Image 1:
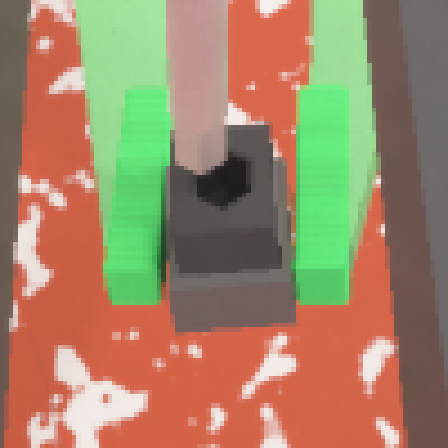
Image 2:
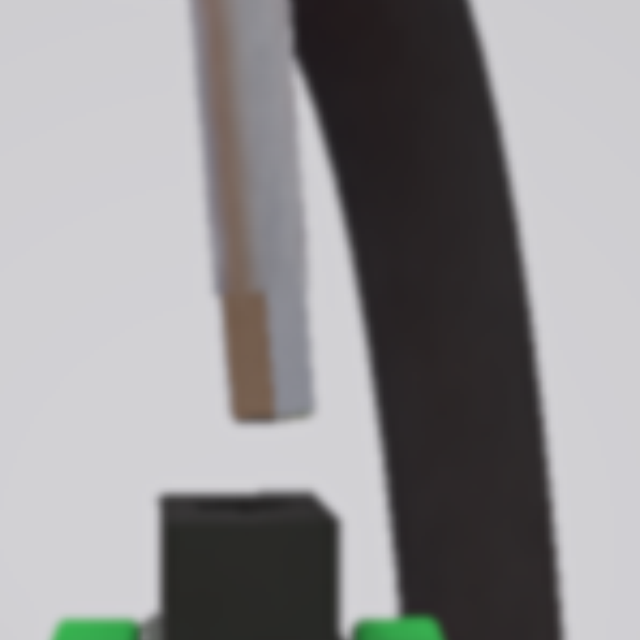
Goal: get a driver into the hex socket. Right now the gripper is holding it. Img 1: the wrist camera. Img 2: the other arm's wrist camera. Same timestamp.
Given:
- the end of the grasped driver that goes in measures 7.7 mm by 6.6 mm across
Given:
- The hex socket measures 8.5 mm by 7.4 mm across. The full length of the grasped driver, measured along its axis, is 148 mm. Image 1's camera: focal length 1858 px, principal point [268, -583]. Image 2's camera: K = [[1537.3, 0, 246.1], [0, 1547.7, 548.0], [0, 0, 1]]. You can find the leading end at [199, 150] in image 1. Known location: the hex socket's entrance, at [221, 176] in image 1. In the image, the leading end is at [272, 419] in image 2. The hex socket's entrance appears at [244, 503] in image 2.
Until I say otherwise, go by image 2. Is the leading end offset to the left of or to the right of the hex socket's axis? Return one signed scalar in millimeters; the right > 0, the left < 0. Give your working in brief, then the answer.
Leading end at [272, 419], hex socket at [244, 503]
Gap along the axis ≈ 6.7 mm
Pushed straight in, it lands at [272, 503]
Its miss has a component of 28.2 px to the right
Scale that way ≈ 12.44 px/mm
Offset = 28.2 / 12.44 = 2.3 mm
=> 2.3
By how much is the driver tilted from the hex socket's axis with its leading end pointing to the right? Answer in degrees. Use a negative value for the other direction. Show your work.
Leading end at [272, 419]
30 mm back along its center line: [240, 25]
If it were straight, that would be at [269, 24]
The difference has a component of 28.6 px to the left
At about 13.09 px/mm, that's 28.6 / 13.09 = 2.2 mm
Its back end leans asin(2.2 / 30) = 4° that way, so its leading end points to the right
=> 4
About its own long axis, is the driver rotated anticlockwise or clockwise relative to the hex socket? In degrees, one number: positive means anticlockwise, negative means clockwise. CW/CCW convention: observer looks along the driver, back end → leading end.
0
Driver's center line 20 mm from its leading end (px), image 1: [198, 60]
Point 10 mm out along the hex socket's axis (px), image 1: [215, 134]
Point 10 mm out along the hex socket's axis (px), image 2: [243, 377]
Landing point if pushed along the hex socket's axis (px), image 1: [204, 177]
